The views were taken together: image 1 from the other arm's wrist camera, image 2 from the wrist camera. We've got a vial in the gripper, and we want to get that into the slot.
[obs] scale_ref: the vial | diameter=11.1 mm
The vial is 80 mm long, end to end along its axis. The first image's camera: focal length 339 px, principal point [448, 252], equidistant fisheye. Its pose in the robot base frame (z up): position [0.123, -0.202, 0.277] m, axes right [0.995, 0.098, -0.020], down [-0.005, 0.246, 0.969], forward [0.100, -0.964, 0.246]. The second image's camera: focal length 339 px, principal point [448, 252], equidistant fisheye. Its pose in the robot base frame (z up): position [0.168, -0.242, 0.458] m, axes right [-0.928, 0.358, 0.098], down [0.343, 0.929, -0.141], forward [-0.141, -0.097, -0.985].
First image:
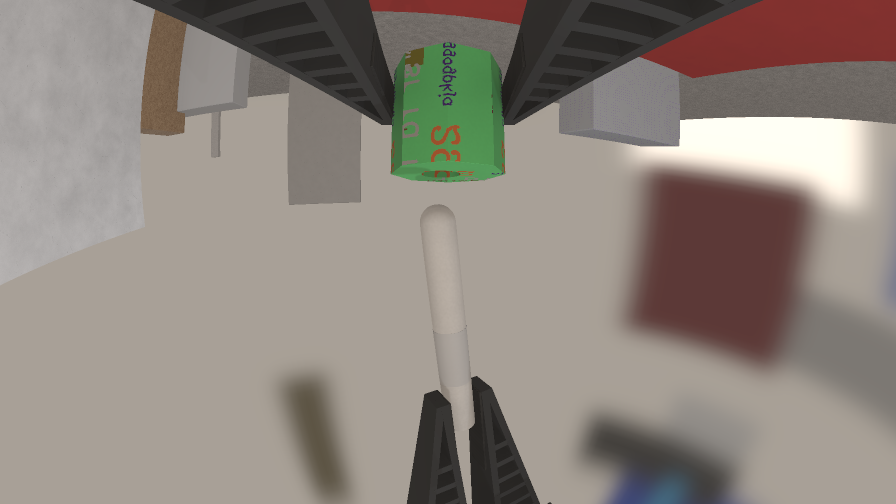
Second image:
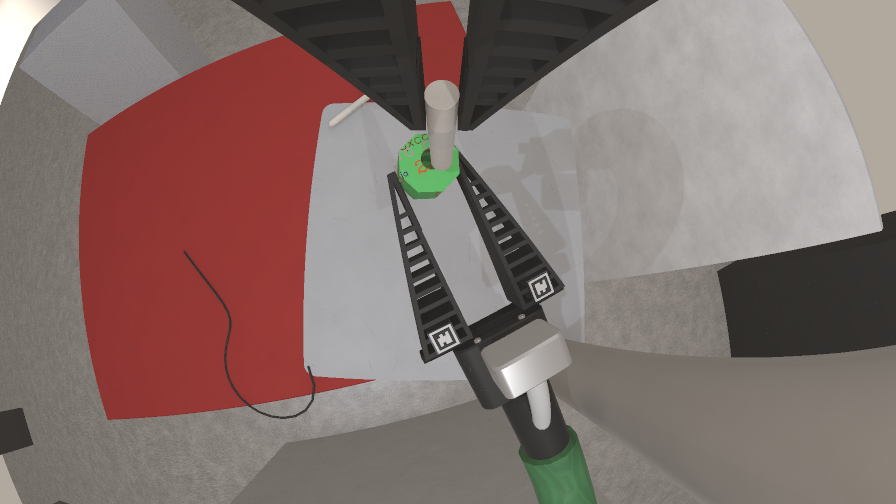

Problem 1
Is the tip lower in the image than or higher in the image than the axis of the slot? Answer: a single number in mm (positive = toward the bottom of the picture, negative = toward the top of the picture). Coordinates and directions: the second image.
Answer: 5.0
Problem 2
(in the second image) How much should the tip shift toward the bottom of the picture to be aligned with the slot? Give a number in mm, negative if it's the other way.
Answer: -5.0
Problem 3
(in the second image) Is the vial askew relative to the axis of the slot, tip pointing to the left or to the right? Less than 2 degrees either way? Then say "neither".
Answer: Right
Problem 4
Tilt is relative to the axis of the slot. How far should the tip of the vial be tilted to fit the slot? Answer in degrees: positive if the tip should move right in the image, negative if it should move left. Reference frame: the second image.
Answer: -8°
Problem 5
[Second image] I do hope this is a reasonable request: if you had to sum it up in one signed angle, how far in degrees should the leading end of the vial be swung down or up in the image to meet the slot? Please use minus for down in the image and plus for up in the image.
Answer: +4°
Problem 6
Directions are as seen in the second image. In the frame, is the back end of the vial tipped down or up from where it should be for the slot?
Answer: up
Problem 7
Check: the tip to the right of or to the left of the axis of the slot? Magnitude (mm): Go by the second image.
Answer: 3.9 mm right
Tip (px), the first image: [435, 204]
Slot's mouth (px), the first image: [441, 174]
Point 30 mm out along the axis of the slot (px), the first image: [440, 266]
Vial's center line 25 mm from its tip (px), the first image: [444, 283]
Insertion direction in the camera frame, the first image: [0.00, -1.00, -0.05]
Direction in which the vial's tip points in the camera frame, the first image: [-0.10, -0.98, -0.17]
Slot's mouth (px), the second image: [431, 158]
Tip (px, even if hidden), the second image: [441, 163]
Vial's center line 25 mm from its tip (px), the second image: [441, 148]
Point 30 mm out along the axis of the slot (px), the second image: [439, 145]
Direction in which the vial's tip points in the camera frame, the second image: [-0.02, 0.02, 1.00]
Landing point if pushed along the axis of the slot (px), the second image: [438, 167]
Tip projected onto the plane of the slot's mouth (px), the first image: [436, 170]
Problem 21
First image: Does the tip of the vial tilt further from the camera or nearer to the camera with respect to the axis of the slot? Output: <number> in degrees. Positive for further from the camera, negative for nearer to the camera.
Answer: -7
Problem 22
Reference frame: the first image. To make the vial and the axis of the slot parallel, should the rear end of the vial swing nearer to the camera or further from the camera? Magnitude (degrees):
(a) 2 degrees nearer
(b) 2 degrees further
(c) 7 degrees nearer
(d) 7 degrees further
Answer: c
